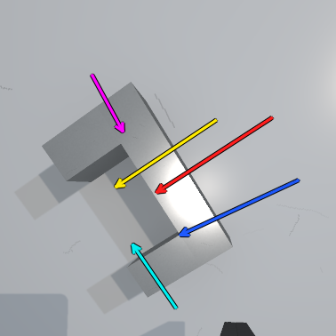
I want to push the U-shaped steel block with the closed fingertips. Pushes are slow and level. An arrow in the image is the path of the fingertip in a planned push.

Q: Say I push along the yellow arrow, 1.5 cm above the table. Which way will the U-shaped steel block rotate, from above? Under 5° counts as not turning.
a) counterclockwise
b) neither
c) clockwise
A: a
